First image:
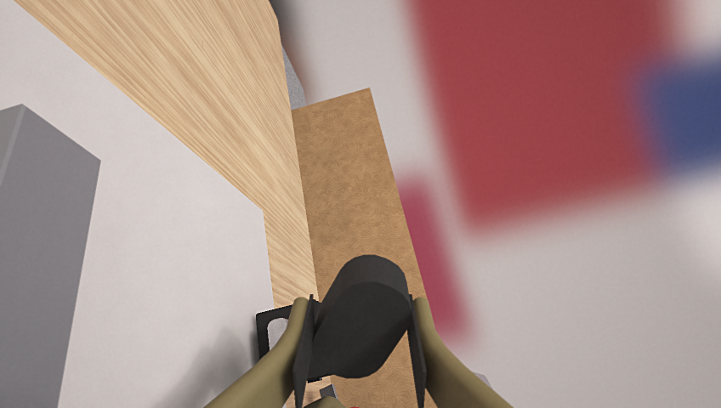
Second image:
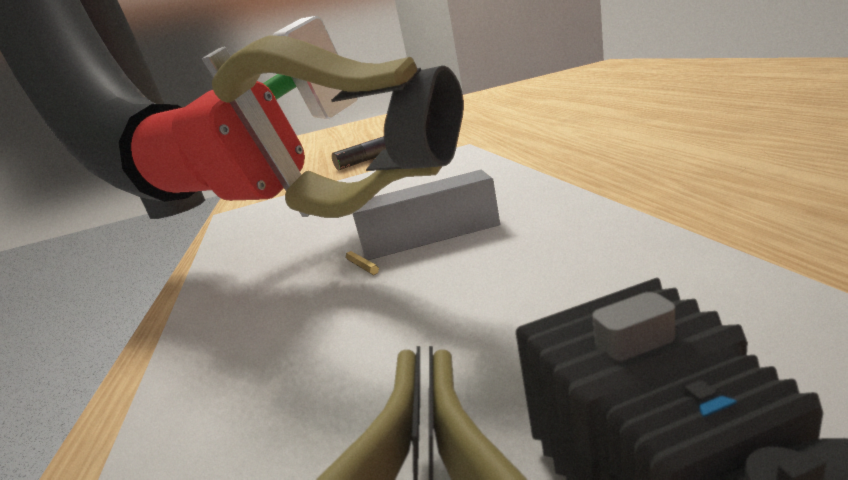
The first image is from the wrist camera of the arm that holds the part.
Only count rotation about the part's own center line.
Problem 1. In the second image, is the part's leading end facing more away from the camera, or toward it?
Toward

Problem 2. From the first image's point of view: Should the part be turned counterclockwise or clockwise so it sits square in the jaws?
Counterclockwise

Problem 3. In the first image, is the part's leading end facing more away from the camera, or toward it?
Away
